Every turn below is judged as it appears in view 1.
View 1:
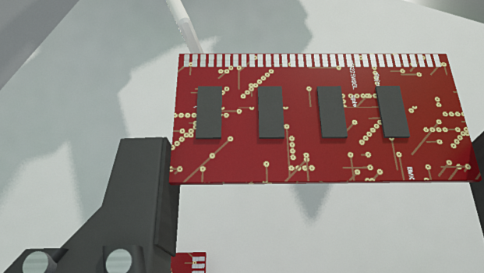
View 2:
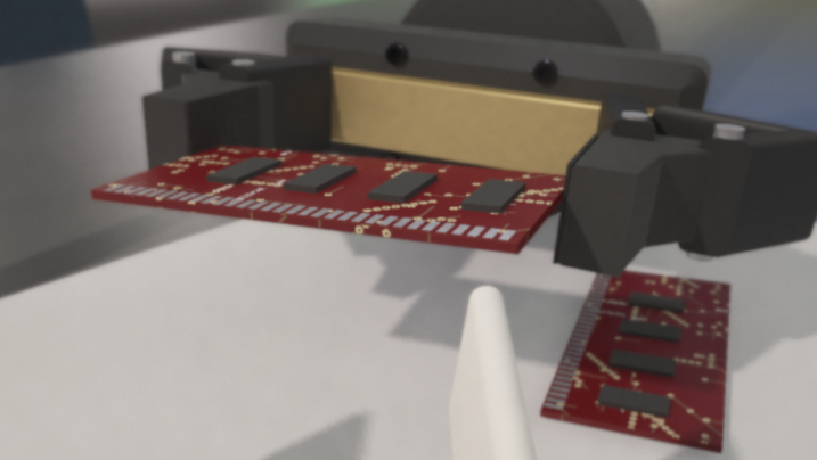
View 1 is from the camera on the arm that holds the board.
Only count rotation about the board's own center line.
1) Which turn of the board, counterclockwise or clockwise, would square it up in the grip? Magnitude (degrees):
5° counterclockwise
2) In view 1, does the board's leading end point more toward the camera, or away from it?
away
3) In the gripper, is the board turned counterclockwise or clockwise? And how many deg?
5° clockwise
